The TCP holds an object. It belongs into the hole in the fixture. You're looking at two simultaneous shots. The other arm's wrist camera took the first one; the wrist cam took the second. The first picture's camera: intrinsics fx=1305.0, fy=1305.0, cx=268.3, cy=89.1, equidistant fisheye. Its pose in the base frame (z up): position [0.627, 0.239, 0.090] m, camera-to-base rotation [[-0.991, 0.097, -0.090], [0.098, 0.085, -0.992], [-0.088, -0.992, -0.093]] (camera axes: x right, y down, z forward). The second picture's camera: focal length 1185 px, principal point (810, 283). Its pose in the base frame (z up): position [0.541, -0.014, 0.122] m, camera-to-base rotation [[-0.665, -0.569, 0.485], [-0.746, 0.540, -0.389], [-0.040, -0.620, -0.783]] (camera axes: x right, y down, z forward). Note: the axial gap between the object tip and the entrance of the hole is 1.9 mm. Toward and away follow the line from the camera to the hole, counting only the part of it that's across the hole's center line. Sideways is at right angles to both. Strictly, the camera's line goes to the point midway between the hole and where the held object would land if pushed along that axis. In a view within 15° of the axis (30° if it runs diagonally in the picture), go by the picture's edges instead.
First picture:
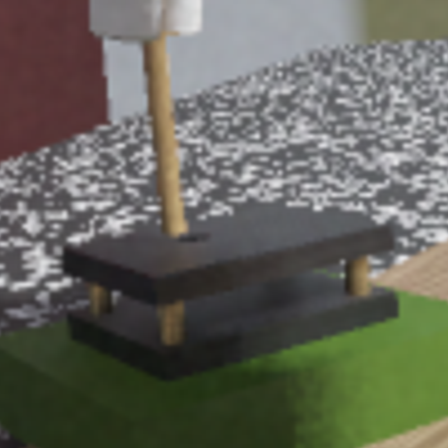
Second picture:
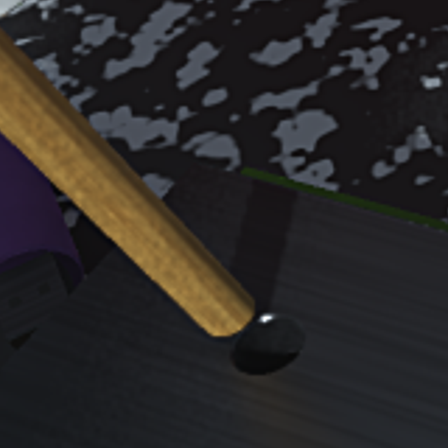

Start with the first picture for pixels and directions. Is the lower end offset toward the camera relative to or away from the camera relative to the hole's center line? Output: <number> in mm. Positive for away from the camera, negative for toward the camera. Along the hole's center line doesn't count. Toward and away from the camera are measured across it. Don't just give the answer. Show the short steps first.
The first picture: lower end at (173, 231), hole at (193, 237)
The second picture: lower end at (229, 314), hole at (268, 344)
Let g be the gap along the axis, d the offset away from the first picture's camera, and s the offset to the right in the first picture
s ≈ -3.8 mm
In the first picture it looks 1.6 mm out along the axis: 0.98 g + 0.2 d = 1.6
In the second picture it looks -1.2 mm across the axis (right is positive): 1.0 d + 0.01 s = -1.2
Solving: g = 1.9 mm, d = -1.2 mm
Answer: -1.2
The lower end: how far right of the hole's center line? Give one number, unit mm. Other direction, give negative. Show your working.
Lower end at (173, 231), hole at (193, 237)
Gap along the axis ≈ 1.9 mm
Pushed straight in, it lands at (174, 240)
Its miss has a component of 18.9 px left
Scale that way ≈ 5.02 px/mm
Offset = 18.9 / 5.02 = 3.8 mm
Answer: -3.8
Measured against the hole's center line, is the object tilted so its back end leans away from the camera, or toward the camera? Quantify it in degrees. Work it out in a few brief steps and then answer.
If it were straight, the object would be seen about 79° from end-on
It's seen about 72° from end-on
Its back end leans 79 - 72 = 7° toward the camera, so its lower end points away from the camera
Answer: 7 deg toward
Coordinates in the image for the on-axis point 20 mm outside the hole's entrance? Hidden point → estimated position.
(183, 138)
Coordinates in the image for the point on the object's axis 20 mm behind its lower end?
(163, 134)
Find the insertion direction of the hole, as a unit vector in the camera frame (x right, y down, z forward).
[0.09, 0.99, 0.09]
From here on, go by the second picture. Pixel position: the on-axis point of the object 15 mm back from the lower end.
(128, 211)
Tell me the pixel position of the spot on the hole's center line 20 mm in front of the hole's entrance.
(163, 192)
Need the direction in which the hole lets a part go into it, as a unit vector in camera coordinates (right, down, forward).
[0.04, 0.62, 0.78]
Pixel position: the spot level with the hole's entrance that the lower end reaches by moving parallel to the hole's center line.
(238, 326)
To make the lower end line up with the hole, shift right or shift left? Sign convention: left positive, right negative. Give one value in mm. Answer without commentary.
-1.2
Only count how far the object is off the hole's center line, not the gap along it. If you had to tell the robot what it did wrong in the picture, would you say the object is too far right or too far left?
I'd say it's too far left.
